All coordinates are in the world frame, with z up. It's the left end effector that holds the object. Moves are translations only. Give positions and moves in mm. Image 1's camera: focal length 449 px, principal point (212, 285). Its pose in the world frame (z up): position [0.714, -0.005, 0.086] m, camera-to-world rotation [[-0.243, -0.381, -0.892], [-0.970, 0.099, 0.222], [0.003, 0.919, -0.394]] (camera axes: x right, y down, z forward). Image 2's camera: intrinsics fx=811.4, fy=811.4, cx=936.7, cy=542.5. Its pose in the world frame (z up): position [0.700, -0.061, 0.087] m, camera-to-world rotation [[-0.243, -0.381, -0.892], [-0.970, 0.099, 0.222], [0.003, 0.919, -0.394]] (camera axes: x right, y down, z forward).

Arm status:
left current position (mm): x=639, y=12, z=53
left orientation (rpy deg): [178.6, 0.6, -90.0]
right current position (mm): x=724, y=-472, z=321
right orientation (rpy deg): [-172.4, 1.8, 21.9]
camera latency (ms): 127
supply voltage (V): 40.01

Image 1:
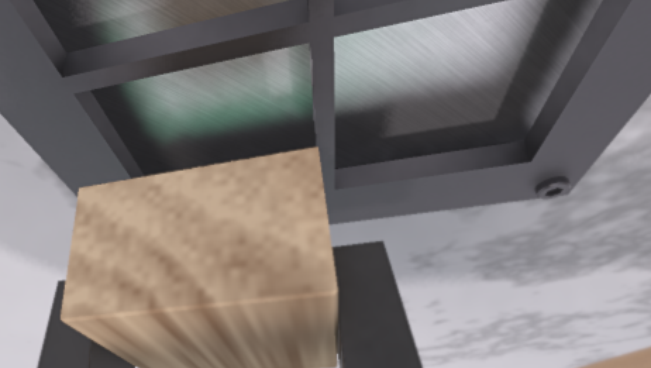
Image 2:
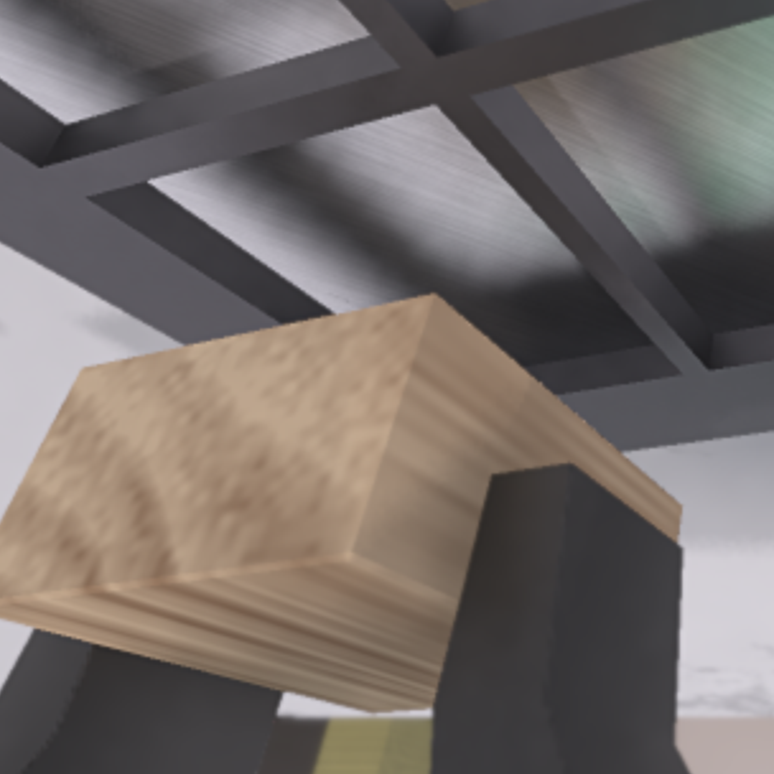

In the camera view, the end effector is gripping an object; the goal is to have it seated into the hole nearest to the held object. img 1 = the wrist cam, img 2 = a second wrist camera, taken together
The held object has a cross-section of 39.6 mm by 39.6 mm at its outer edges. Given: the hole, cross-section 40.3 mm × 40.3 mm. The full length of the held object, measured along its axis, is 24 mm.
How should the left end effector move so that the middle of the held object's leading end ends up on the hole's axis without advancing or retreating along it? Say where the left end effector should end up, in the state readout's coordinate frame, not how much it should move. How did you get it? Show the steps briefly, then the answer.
Now at x=639, y=12, z=53
Move by x=5, y=0, z=0
x: 639 + 5 = 644
y: 12 + 0 = 12
z: 53 + 0 = 53
So: x=644, y=12, z=53
